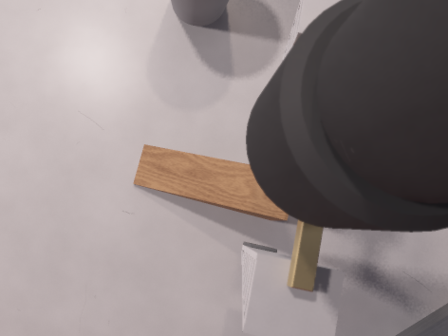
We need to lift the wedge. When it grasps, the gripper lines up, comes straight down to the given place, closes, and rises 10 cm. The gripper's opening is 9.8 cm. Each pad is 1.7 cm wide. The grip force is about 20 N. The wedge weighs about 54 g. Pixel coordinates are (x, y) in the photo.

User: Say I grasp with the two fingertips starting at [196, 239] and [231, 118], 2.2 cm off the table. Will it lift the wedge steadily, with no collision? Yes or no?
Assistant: Yes
